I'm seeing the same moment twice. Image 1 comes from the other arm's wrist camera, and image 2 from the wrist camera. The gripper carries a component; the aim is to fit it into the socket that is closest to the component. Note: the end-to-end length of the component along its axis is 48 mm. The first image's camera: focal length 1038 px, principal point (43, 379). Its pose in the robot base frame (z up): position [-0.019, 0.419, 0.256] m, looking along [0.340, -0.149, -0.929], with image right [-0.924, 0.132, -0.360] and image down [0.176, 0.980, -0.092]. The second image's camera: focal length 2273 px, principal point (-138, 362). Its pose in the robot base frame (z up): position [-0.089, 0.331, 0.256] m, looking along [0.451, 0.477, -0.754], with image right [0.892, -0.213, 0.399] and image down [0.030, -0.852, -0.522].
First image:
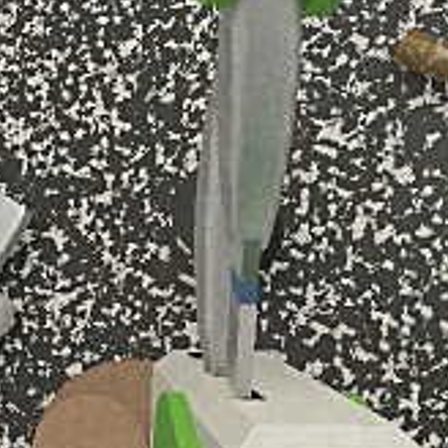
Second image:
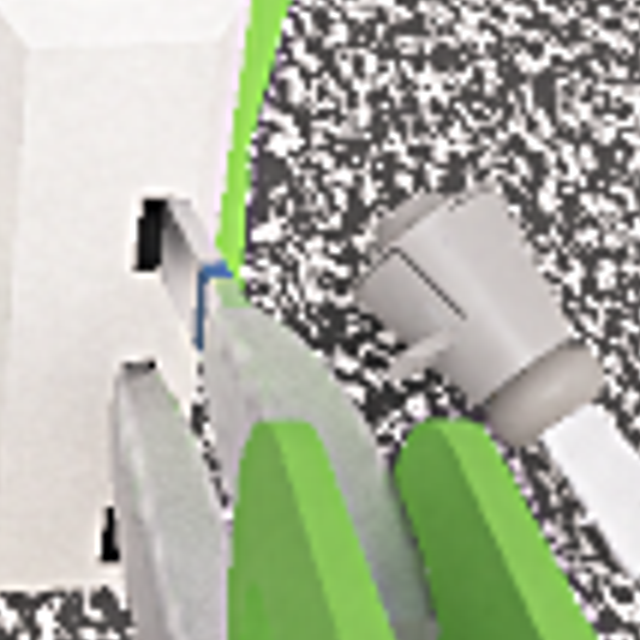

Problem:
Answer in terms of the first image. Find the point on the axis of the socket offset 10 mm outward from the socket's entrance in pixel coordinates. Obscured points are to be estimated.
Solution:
(252, 293)

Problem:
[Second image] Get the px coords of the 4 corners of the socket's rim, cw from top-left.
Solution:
(141, 196), (176, 195), (167, 269), (132, 271)

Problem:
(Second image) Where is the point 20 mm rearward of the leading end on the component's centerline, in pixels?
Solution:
(251, 381)

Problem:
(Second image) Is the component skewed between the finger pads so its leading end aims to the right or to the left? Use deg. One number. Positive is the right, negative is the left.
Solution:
-7

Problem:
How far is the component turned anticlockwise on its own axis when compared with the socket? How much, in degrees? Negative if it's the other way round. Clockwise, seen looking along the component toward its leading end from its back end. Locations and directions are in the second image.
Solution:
-1

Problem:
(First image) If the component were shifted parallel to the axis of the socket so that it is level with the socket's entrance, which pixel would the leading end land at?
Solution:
(237, 394)

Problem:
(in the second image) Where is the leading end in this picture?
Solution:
(173, 236)

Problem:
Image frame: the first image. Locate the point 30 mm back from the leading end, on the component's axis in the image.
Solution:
(256, 74)

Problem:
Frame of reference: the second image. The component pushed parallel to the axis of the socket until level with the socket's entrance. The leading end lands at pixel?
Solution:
(171, 229)

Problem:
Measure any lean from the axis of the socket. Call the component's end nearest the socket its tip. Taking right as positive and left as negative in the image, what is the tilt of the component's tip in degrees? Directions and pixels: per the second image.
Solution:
-6°

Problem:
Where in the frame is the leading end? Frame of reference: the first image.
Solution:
(238, 387)

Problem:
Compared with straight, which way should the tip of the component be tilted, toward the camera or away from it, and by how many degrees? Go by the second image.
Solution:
Toward the camera, 13°

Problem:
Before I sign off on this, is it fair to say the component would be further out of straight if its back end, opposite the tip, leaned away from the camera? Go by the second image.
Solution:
No

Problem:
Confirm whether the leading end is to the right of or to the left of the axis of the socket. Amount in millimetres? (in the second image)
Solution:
Right, 1.2 mm

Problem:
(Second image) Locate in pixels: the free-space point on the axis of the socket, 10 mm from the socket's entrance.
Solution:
(182, 333)

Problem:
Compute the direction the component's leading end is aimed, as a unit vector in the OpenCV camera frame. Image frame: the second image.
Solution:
[-0.11, -0.48, 0.87]

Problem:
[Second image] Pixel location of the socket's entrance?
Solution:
(154, 233)

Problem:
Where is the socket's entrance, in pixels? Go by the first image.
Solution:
(248, 394)

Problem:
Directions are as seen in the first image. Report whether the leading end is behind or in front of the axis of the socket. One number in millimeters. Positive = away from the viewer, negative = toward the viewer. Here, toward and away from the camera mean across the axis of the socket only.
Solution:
-0.5
